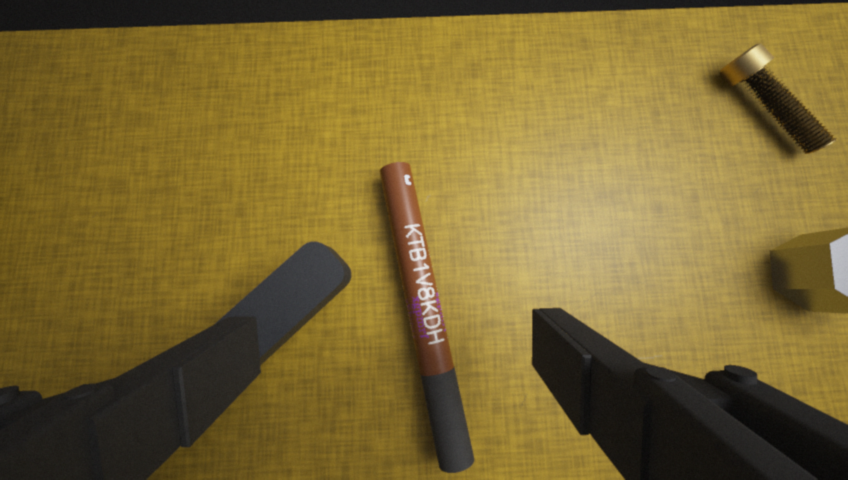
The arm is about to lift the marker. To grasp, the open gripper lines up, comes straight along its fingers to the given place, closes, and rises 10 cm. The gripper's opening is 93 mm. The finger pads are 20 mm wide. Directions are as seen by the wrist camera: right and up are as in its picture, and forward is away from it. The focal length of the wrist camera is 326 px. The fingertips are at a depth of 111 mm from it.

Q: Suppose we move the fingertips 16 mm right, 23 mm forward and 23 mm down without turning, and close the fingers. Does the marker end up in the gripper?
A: No

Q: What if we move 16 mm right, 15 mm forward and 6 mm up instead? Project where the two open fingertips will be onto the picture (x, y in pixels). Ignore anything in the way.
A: [319, 317] and [559, 310]

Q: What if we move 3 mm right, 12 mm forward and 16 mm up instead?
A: [283, 291] and [530, 285]

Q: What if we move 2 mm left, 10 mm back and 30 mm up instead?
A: [236, 258] and [535, 250]
